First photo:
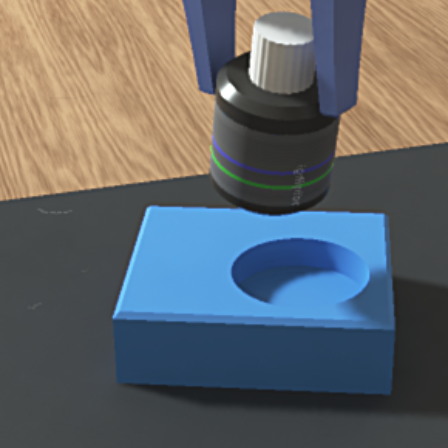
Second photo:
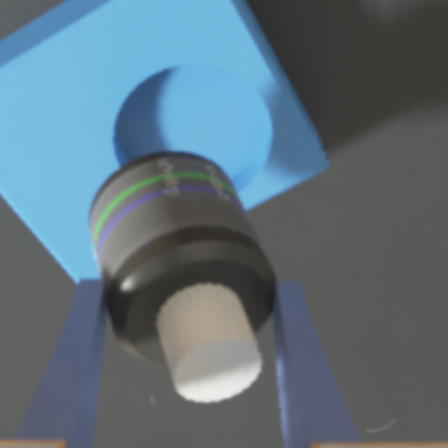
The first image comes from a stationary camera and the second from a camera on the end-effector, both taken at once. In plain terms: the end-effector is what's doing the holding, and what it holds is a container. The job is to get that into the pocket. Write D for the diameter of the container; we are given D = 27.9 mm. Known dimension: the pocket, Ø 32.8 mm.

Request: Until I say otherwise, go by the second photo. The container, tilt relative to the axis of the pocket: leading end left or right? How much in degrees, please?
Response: 9° left
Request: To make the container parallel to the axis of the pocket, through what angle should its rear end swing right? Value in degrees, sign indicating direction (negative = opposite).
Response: -9
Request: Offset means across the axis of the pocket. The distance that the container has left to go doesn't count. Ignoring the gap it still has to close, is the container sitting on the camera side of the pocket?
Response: No
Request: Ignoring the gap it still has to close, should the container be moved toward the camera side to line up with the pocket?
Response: Yes
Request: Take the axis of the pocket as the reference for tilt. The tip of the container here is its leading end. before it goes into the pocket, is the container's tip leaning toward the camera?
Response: yes
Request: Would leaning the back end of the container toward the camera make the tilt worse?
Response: No
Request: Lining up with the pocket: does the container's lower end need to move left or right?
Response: Right
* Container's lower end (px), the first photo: (269,183)
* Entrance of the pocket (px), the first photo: (299,271)
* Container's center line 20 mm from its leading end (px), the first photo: (277,111)
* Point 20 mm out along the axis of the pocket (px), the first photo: (301,196)
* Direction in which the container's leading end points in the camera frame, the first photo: [-0.07, 0.79, 0.61]
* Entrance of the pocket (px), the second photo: (193,139)
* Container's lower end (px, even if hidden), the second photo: (161,207)
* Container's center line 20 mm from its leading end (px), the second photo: (186,278)
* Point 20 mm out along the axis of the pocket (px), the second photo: (200,189)
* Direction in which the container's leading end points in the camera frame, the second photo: [-0.26, -0.65, 0.71]
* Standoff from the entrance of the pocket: 22.1 mm
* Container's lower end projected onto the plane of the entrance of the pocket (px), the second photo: (157,151)
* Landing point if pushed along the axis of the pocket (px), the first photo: (268,267)
